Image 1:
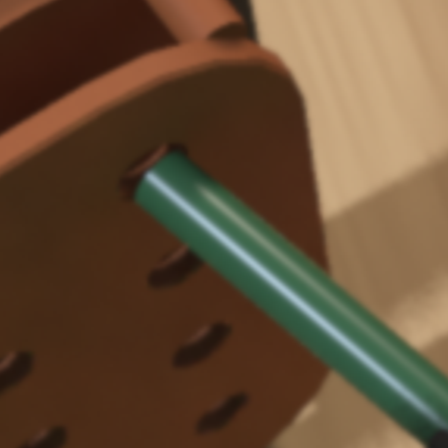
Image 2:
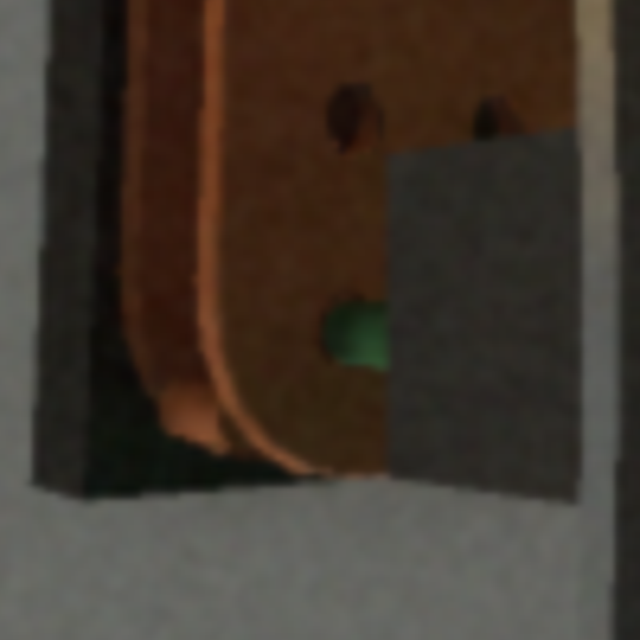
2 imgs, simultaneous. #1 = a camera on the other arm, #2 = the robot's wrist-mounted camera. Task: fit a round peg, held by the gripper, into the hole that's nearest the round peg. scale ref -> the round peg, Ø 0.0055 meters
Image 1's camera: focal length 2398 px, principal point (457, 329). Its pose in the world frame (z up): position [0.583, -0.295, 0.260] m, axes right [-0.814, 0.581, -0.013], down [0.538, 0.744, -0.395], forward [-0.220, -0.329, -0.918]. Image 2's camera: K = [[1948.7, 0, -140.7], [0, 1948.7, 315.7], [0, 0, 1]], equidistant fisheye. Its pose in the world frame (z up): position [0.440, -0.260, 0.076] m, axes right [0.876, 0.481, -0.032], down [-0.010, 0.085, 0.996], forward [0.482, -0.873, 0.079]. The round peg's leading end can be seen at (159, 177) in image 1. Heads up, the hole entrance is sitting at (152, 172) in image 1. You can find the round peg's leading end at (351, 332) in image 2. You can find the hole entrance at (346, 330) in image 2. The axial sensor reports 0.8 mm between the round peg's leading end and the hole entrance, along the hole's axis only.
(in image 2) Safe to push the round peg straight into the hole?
Not yet. Swing the round peg's rear end 3° down in the image and 14° away from the camera, pivoting on its tip. Then guide it straight in.
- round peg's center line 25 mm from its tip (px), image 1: (393, 375)
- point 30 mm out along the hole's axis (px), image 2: (617, 367)
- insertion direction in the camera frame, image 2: [-0.48, -0.09, 0.87]
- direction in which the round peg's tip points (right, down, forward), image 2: [-0.27, 0.00, 0.96]
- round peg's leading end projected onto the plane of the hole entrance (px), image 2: (344, 332)
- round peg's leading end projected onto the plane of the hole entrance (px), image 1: (153, 169)
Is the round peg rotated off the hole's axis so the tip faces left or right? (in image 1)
left
